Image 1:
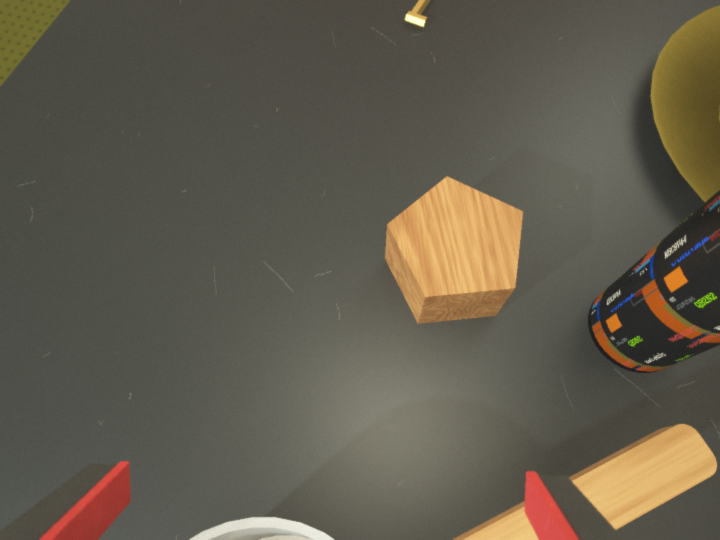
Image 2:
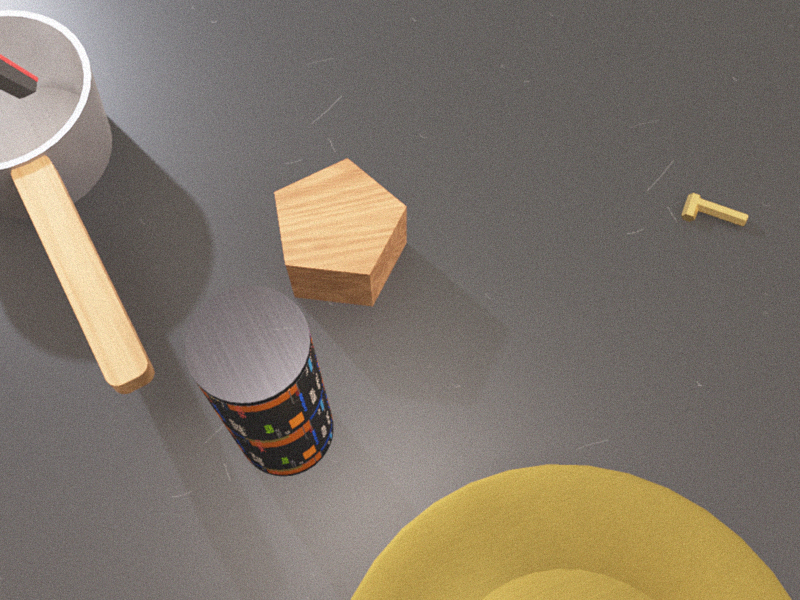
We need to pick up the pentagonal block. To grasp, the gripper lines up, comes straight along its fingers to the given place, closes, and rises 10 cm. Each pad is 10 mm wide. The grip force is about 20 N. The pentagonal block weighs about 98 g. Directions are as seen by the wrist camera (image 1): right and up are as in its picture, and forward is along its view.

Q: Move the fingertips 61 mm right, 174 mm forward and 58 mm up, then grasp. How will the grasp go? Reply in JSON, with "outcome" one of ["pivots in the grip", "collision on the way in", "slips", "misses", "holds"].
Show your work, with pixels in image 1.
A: Open fingertips: (376, 252) and (531, 254)
Their height above the table: 26 mm
Way in: clear.
The fingers overlap it by 23 mm from their tips.
Width at the pads: 69 mm
Once gripped, the pads press on it about 20° from head-on.
Weight: about 98 g
Center of mass: (453, 255)
The pads can hold that.
Answer: {"outcome": "holds"}

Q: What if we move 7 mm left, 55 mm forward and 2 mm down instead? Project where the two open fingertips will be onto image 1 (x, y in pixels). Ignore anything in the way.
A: (185, 418) and (448, 424)
